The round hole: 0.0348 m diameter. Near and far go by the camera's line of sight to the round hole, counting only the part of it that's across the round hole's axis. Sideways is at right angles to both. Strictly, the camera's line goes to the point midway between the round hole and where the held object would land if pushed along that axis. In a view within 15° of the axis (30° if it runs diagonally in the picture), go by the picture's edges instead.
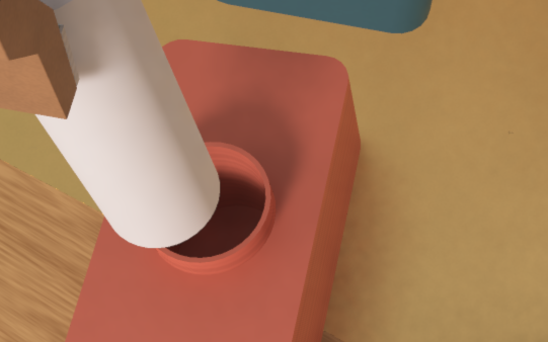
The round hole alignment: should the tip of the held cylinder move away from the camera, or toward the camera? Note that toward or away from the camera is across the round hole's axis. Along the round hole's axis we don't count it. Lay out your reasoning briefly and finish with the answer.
Bottom at (163, 196), round hole at (205, 200)
Gap along the axis ≈ 22.3 mm
Pushed straight in, it lands at (181, 228)
Its miss has a component of 13.8 px toward the camera
Scale that way ≈ 3.14 px/mm
Offset = 13.8 / 3.14 = 4.4 mm
Answer: away
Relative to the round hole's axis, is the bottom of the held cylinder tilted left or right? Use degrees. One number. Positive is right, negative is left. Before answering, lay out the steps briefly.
Bottom at (163, 196)
50 mm back along its center line: (114, 108)
If it were straight, that would be at (114, 108)
The difference has a component of 0.0 px right
At about 4.45 px/mm, that's 0.0 / 4.45 = 0.0 mm
Its top leans asin(0.0 / 50) = 0° that way
Answer: 0
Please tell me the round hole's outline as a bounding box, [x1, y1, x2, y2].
[145, 146, 265, 257]
